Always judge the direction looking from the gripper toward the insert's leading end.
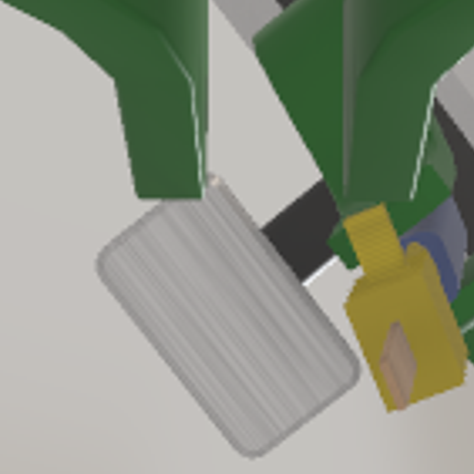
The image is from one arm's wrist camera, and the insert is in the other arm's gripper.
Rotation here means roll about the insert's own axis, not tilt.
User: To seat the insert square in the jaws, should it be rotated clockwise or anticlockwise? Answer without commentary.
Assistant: clockwise

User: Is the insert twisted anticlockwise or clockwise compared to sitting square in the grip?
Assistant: anticlockwise
